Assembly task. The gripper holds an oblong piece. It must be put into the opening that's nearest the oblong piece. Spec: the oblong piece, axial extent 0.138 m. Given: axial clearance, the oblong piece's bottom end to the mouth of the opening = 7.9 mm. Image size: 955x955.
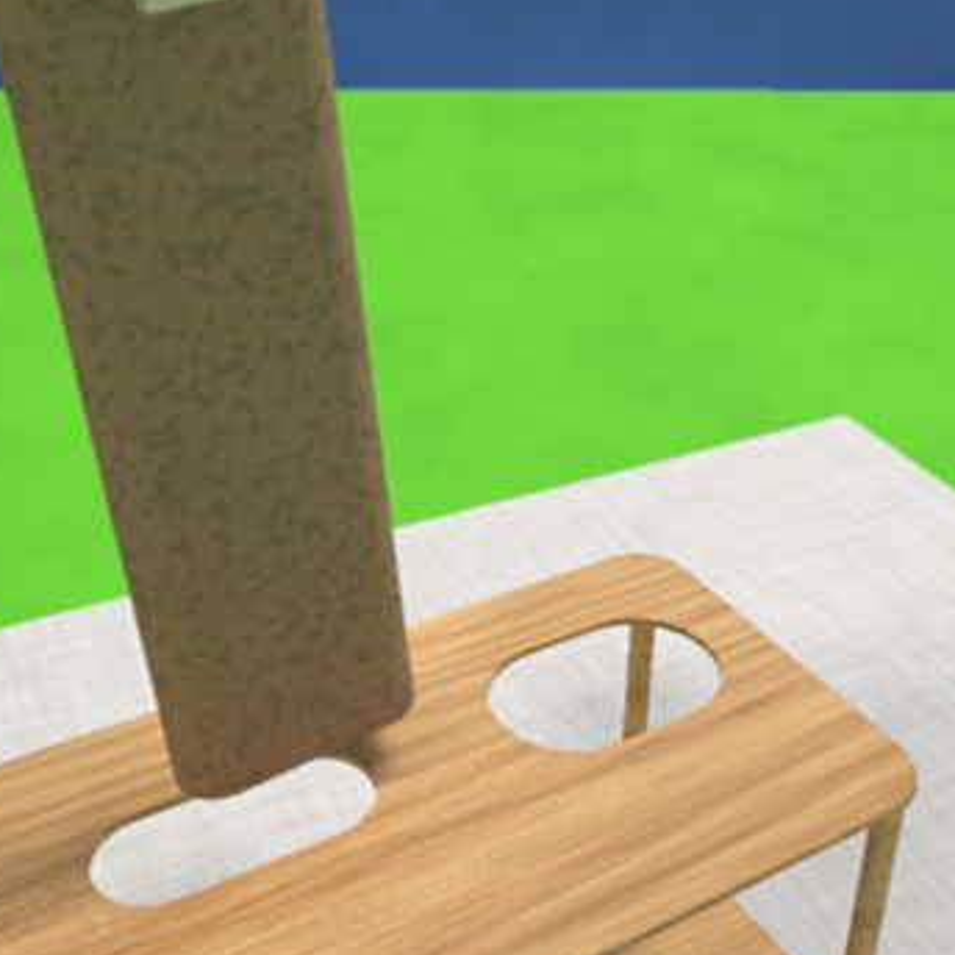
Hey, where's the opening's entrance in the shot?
[237, 823]
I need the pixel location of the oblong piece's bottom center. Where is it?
[298, 732]
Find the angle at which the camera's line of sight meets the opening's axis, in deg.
46.1
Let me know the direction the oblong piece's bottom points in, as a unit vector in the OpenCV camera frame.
[0.06, 0.87, 0.49]
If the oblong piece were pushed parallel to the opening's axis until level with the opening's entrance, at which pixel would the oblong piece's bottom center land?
[300, 772]
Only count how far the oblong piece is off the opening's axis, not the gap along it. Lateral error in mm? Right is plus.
9.8 mm
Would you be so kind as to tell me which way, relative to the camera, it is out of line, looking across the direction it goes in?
Away from the camera
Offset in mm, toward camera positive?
-8.8 mm
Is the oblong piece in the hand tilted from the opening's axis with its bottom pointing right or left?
Right
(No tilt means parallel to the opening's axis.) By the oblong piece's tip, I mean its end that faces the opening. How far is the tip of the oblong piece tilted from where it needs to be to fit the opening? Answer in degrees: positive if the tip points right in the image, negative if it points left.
+5.0°
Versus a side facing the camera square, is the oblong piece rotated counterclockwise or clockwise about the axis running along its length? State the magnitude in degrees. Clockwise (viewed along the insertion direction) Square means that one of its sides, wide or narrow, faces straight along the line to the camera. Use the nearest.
17.4° counterclockwise
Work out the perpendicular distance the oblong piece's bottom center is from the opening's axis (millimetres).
13.1
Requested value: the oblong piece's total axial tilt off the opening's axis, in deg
5.1
